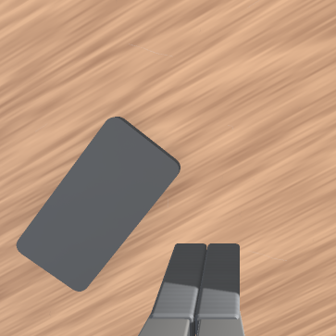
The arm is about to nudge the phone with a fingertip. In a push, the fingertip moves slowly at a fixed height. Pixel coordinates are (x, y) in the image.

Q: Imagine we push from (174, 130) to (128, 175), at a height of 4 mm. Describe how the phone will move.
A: It slides along with almost no turn.
